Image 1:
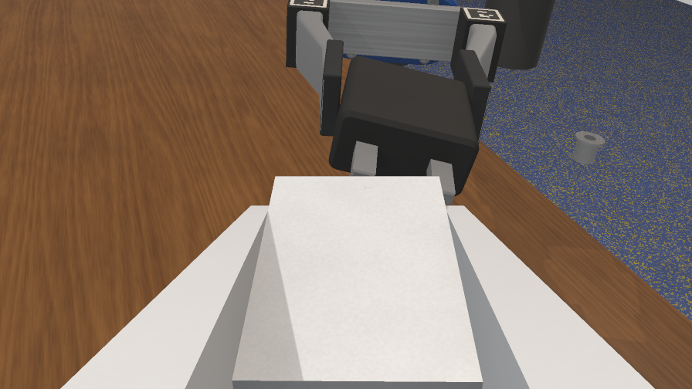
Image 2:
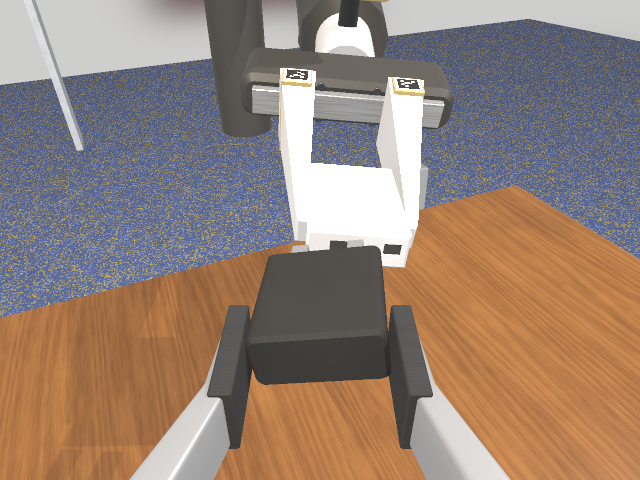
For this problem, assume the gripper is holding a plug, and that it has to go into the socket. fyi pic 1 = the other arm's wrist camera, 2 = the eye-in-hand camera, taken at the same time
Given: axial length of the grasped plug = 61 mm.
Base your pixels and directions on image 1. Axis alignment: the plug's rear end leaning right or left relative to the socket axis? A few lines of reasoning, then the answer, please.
Leading end at (402, 188)
50 mm back along its center line: (402, 106)
If it were straight, that would be at (393, 106)
The difference has a component of 9.7 px right
At about 2.99 px/mm, that's 9.7 / 2.99 = 3.2 mm
Its rear end leans asin(3.2 / 50) = 4° that way, so its leading end points left
Final answer: right

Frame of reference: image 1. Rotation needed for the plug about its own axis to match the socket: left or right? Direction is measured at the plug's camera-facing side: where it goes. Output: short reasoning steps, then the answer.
Across its leading end, its midline runs from (350, 176) to (453, 200)
Matched to the socket, that would run from (349, 186) to (455, 190)
So it's rolled about 14° right
Final answer: left

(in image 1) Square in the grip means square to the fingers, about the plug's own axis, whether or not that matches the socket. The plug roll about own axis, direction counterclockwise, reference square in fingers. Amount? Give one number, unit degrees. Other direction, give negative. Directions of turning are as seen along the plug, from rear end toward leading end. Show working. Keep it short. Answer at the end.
Across its leading end, its midline runs from (350, 176) to (453, 200)
Square in the fingers, that would run from (349, 182) to (455, 193)
So it's rolled about 9° counterclockwise
Final answer: 9

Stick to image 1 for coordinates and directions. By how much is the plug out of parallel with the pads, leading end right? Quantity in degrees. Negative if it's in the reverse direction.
-4

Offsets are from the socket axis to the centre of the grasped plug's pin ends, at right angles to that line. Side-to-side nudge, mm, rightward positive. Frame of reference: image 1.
-15.1 mm

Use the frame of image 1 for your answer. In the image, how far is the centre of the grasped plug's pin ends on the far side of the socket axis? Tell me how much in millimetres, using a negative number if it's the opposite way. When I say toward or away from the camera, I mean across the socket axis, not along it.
0.0

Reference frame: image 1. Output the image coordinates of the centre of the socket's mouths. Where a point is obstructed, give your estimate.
(345, 194)

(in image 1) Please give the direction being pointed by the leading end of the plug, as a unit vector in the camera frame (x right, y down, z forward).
[-0.08, 0.56, -0.83]

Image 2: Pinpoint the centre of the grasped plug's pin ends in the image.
(328, 246)

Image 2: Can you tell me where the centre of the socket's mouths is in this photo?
(365, 247)

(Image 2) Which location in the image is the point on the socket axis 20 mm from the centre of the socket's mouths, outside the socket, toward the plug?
(369, 277)

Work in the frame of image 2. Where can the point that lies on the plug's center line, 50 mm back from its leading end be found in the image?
(320, 335)

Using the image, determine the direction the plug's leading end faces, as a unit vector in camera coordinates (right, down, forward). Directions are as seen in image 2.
[0.07, -0.54, 0.84]

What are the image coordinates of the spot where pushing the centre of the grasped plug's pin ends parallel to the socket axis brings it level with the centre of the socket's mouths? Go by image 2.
(328, 243)

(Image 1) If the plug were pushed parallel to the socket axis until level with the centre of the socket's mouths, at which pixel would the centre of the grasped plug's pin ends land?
(402, 192)
